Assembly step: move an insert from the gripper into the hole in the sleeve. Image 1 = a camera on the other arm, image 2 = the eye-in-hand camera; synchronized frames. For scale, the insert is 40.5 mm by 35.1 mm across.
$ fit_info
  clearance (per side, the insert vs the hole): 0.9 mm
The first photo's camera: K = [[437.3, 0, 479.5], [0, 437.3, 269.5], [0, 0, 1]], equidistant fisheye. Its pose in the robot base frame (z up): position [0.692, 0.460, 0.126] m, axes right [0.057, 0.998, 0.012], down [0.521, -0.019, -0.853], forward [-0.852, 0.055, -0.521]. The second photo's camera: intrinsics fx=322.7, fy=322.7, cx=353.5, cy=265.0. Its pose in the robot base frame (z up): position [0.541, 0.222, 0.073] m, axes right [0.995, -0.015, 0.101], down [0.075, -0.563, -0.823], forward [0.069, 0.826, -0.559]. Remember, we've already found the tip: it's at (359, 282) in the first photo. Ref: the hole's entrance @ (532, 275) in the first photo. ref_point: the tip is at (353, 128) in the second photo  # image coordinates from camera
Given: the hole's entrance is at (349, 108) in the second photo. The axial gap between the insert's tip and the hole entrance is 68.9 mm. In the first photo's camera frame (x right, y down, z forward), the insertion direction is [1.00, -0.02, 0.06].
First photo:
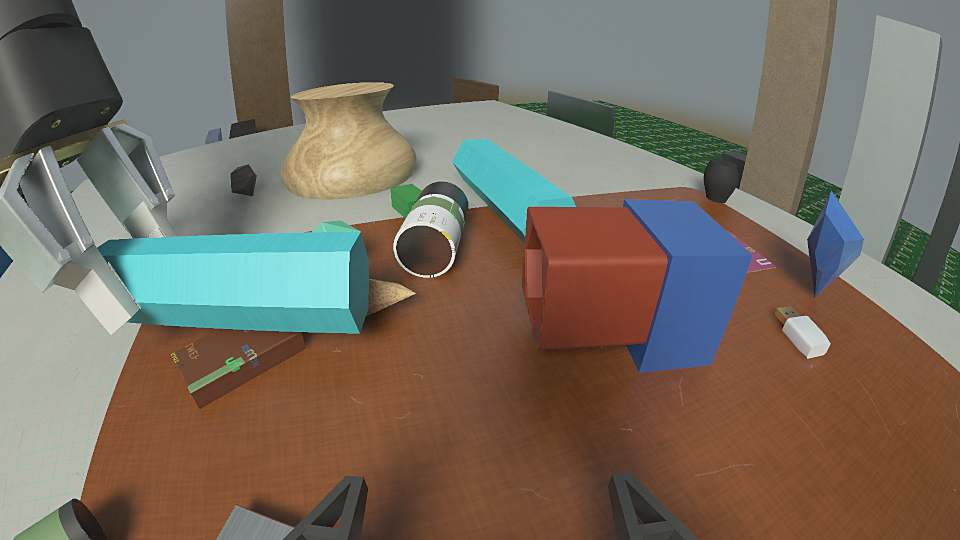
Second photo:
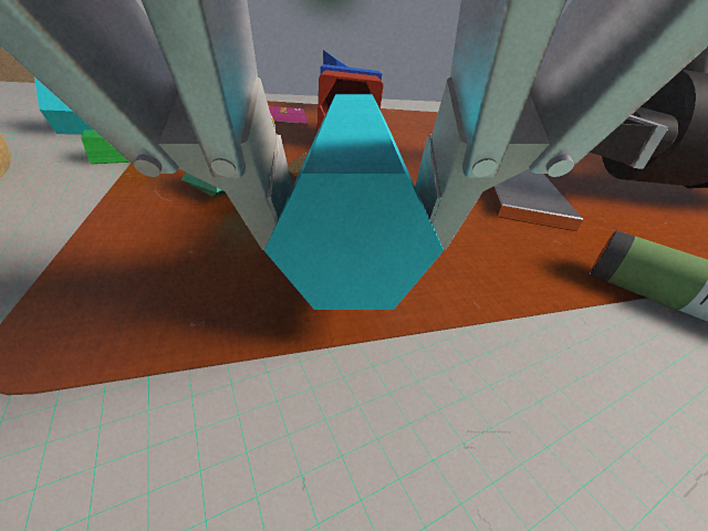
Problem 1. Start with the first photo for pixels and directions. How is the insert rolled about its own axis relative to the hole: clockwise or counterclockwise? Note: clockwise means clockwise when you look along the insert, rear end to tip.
Counterclockwise
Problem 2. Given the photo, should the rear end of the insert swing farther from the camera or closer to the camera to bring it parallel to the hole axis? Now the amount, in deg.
0.4° closer
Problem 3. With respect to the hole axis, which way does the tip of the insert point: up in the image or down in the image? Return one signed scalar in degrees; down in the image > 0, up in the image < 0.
1.0
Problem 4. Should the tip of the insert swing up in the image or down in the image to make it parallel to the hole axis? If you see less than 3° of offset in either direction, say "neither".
neither
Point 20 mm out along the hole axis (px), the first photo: (482, 276)
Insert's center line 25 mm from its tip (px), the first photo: (301, 282)
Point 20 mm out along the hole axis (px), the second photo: (349, 113)
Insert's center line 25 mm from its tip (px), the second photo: (353, 138)
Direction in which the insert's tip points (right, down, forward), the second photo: [0.00, -0.55, 0.83]
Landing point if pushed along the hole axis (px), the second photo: (352, 109)
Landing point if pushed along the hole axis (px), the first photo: (533, 278)
